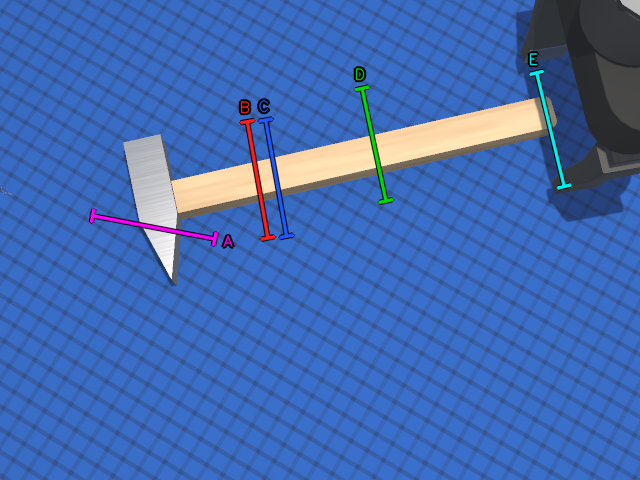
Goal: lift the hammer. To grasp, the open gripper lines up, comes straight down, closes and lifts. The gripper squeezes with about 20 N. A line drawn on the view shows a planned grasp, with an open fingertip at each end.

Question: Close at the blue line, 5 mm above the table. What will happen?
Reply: It's held firmly, and lifts cleanly.
